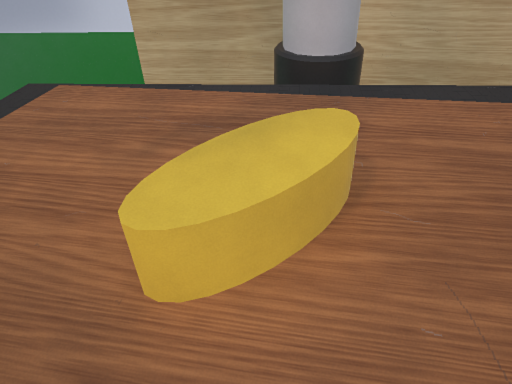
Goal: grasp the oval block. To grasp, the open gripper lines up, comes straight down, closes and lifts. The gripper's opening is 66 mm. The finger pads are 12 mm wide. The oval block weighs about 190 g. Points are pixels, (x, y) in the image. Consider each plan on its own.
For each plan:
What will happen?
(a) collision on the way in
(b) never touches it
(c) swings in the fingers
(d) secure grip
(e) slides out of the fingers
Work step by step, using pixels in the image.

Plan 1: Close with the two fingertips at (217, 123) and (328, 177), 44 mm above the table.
Way in: clear.
Between the pads: nothing. They close 5 mm short of it.
Answer: b

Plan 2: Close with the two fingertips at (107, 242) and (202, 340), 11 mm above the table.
Way in: clear.
The fingers overlap it by 28 mm from their tips.
They meet a corner or a slope.
That's too steep for friction to hold.
Answer: e
